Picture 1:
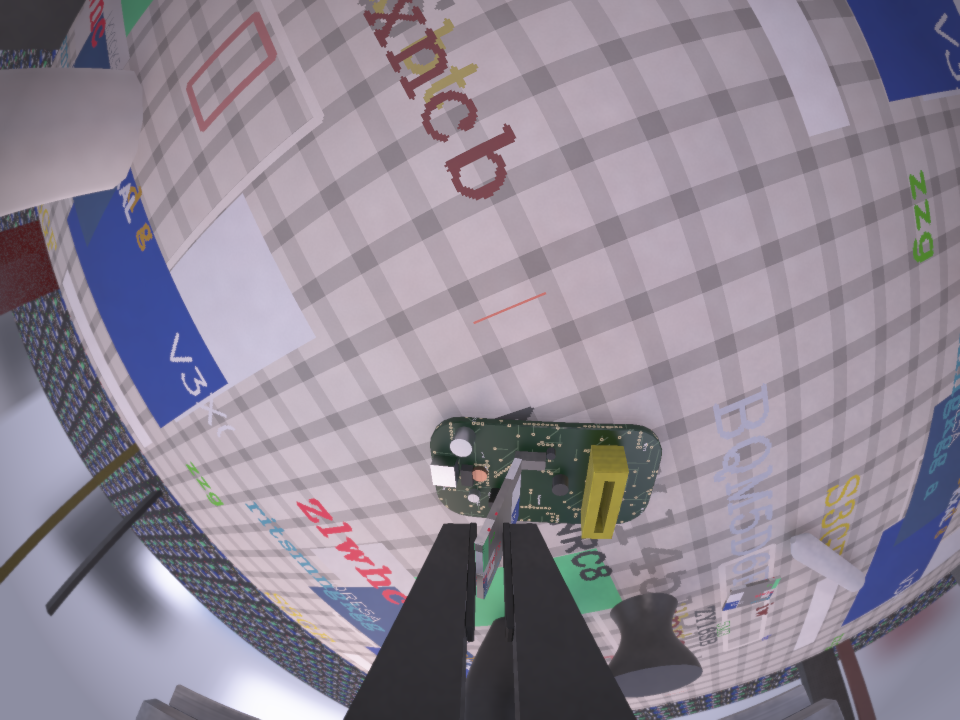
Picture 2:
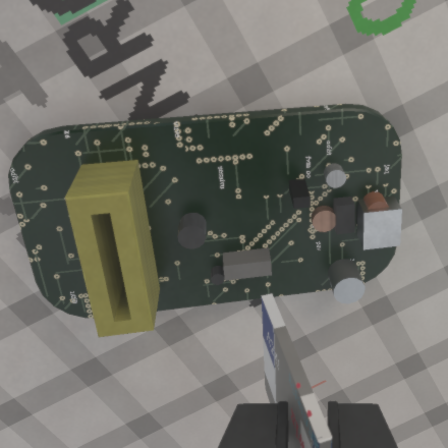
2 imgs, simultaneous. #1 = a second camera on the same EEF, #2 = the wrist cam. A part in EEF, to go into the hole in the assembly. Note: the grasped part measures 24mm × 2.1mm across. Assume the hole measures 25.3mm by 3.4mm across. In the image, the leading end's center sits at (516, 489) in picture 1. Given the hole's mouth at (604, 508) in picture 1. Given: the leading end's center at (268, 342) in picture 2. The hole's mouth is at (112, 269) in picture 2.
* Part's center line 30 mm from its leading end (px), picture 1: (482, 568)
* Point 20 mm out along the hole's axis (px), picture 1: (608, 555)
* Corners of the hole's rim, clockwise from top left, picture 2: (90, 214), (110, 212), (131, 319), (114, 321)
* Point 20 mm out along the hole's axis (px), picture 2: (90, 346)
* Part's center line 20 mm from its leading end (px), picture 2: (299, 427)
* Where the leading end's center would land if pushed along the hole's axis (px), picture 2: (264, 313)
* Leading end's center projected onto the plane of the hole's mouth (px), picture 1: (519, 471)

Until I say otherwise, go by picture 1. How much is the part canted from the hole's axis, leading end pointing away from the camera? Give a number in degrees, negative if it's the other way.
1

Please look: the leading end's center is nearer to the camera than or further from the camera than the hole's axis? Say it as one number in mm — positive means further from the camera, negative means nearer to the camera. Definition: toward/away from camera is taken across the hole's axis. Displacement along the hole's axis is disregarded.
-17.7

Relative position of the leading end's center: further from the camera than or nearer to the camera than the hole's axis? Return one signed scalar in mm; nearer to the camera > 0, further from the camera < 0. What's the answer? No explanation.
17.7

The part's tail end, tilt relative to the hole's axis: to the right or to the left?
Left

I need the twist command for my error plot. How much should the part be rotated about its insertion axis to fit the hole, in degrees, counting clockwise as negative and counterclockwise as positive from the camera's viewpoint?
2°

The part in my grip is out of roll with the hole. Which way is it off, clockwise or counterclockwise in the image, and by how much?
Clockwise, by 2°.
